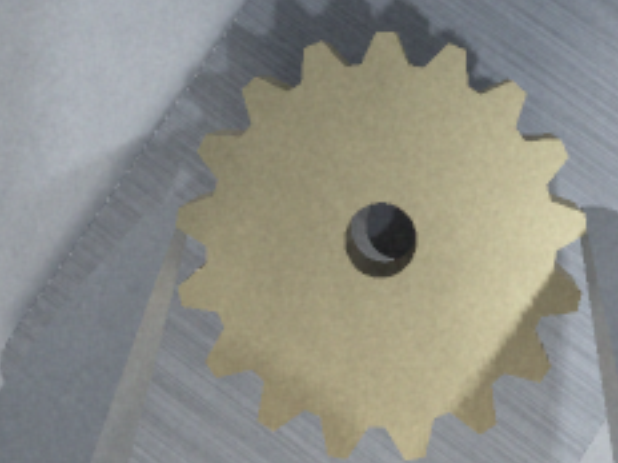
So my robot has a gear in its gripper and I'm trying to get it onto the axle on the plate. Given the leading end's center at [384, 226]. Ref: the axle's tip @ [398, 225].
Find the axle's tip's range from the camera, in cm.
15.8 cm
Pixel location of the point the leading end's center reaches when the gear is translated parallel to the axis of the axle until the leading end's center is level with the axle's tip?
[385, 225]
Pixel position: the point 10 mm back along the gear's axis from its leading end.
[381, 238]
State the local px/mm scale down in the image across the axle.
7.6
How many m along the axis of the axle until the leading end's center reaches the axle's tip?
Unclear from nearly end-on: roughly 0.000 to 0.007 m. A look from the side would help.
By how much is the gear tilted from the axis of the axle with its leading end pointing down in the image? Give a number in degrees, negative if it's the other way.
0
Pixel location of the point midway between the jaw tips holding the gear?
[383, 217]
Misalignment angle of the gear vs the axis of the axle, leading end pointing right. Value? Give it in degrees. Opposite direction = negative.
0
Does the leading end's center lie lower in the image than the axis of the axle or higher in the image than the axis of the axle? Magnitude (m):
0.000 m
